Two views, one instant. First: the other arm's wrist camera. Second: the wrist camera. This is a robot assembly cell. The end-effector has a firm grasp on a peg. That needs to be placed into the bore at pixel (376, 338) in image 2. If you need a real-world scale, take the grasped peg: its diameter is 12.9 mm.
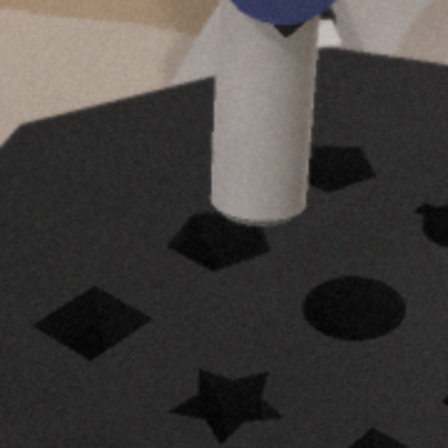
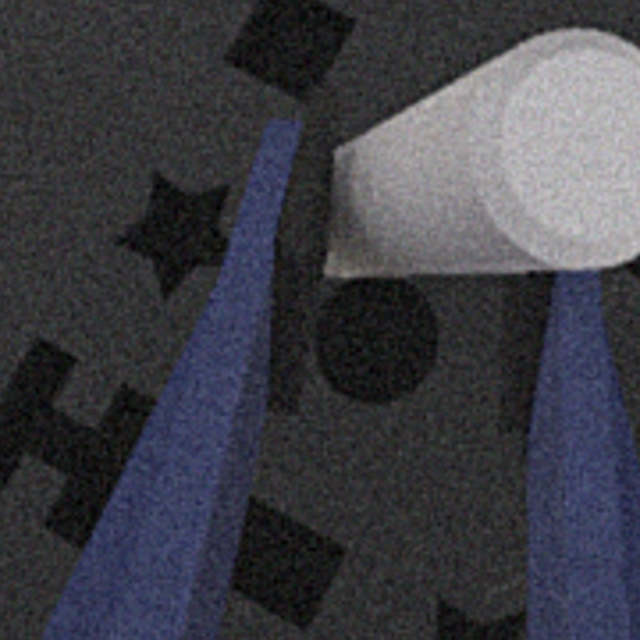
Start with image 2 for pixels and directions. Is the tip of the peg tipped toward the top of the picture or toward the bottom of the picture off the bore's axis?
up

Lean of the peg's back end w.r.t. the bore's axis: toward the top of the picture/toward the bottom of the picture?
down

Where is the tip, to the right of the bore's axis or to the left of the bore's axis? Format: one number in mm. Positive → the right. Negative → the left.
-4

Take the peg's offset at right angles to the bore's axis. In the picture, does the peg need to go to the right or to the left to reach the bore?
It needs to go to the right.

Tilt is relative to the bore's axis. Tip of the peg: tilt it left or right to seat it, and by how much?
Right by 12°

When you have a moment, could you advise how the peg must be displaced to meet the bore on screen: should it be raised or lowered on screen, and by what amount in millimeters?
Lowered, 13 mm
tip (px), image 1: [257, 210]
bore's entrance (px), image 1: [354, 307]
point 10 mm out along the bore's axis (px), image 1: [355, 251]
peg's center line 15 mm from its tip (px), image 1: [263, 104]
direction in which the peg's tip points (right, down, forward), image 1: [-0.07, 0.87, 0.49]
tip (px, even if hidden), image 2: [341, 215]
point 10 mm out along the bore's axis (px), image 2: [374, 339]
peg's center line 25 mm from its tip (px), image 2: [385, 203]
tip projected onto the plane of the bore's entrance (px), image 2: [348, 226]
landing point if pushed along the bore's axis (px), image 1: [260, 310]
